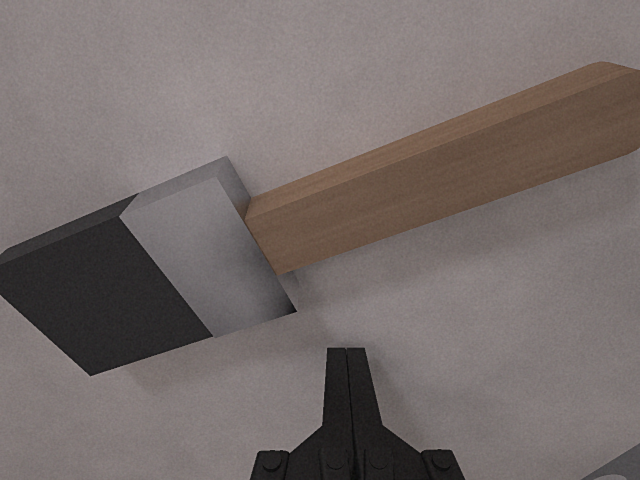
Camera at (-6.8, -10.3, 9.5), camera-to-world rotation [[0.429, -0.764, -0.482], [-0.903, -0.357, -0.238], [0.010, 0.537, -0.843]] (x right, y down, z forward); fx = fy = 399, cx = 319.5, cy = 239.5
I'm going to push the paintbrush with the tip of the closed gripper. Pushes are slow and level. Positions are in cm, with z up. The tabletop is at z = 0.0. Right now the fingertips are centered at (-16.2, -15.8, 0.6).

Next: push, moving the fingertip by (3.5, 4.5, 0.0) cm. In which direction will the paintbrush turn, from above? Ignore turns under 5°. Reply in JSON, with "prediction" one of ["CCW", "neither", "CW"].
{"prediction": "neither"}

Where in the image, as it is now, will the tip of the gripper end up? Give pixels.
(253, 244)

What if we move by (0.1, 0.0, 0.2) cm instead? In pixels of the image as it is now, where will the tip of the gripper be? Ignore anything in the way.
(345, 375)
